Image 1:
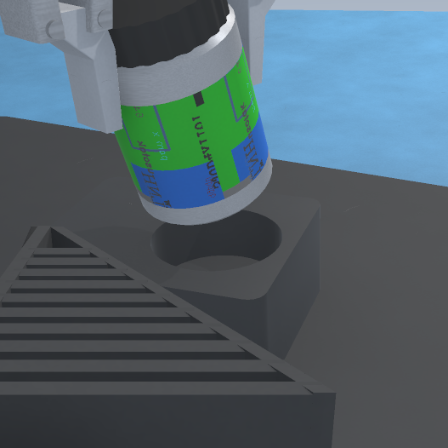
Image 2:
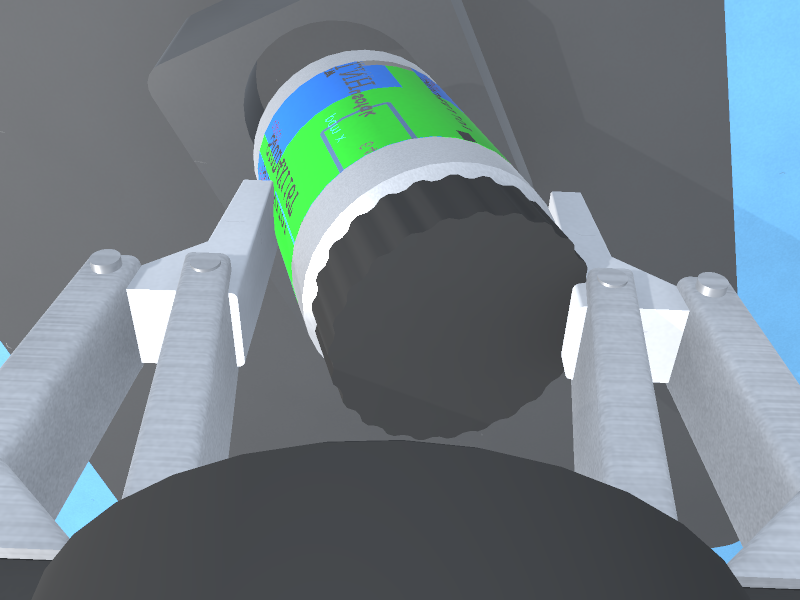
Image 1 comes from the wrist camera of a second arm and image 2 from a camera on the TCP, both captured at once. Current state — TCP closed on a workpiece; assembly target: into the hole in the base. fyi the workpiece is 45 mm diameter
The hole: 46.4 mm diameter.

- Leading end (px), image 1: (206,183)
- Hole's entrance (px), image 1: (216,237)
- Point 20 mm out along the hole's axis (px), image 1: (212,185)
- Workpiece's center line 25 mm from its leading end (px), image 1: (187,122)
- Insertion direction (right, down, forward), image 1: [0.06, 0.89, 0.46]
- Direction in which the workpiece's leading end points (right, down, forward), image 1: [0.25, 0.73, 0.63]
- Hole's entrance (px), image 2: (338,115)
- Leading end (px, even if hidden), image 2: (354,148)
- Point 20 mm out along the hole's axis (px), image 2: (333,152)
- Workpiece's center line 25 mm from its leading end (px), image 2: (385,200)
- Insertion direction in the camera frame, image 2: [0.00, -0.59, 0.81]
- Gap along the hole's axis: 23 mm
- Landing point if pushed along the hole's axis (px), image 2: (359,105)
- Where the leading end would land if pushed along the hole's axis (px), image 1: (211,245)

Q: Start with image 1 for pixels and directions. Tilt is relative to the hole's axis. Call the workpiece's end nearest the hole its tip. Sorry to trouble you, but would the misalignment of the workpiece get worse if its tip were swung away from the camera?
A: Yes

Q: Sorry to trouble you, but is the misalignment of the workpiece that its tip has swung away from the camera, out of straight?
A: Yes

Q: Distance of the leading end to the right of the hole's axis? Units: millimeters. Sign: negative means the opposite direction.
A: -2

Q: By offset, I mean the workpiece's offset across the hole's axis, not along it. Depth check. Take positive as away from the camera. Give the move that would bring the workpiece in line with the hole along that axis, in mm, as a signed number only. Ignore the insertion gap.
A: +5

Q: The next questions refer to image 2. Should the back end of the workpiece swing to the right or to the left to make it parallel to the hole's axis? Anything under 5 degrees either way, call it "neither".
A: Left
